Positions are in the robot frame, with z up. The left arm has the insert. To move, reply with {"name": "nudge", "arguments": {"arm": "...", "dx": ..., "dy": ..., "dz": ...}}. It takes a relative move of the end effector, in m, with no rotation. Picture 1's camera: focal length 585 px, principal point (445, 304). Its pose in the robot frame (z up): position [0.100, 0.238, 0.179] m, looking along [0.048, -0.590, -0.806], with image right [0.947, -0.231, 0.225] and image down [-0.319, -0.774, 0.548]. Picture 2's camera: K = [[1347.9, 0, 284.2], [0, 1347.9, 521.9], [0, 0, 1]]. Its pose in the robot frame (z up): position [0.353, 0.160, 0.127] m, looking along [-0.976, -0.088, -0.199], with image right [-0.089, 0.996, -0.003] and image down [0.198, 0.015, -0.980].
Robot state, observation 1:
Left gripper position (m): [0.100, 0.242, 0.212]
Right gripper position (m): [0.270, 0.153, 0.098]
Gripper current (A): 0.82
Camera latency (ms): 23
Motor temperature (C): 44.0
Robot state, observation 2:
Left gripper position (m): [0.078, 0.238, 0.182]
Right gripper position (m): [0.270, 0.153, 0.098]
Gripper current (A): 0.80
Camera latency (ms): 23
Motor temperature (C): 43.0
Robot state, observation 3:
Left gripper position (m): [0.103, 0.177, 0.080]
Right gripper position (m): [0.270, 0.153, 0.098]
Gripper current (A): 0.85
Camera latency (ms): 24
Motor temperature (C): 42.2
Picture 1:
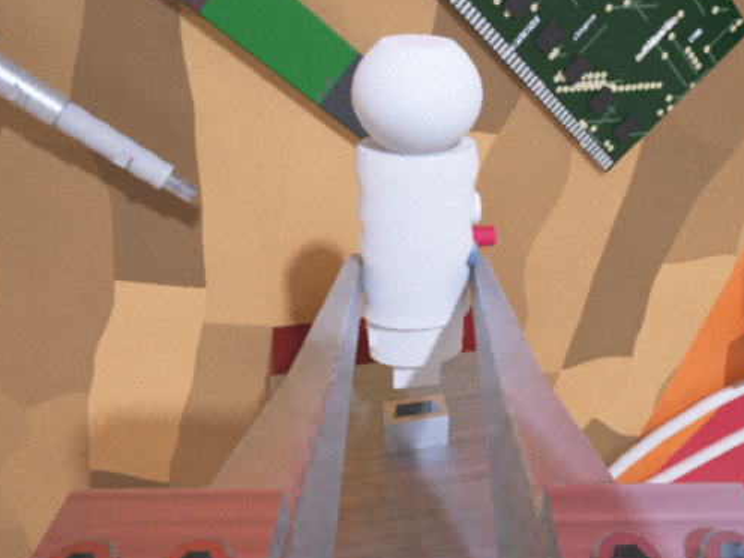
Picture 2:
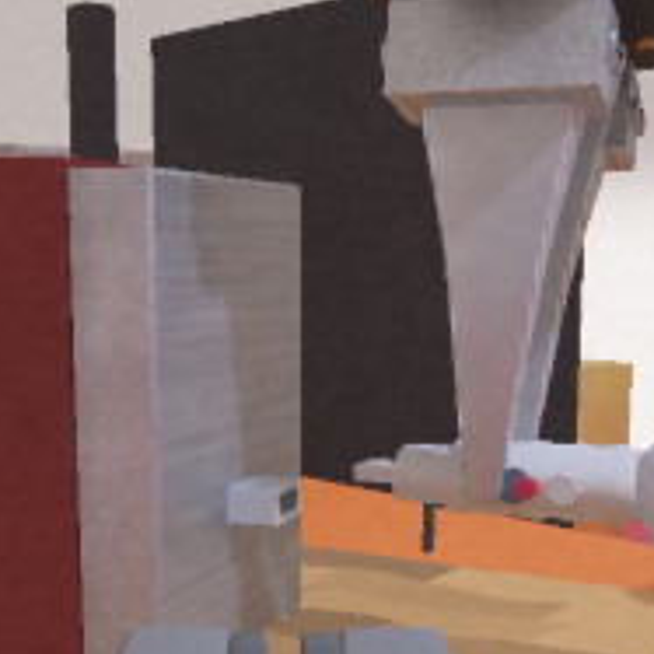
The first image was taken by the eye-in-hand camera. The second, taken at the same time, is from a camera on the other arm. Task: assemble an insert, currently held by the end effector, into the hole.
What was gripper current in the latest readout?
0.85 A
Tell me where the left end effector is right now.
[0.103, 0.177, 0.080]
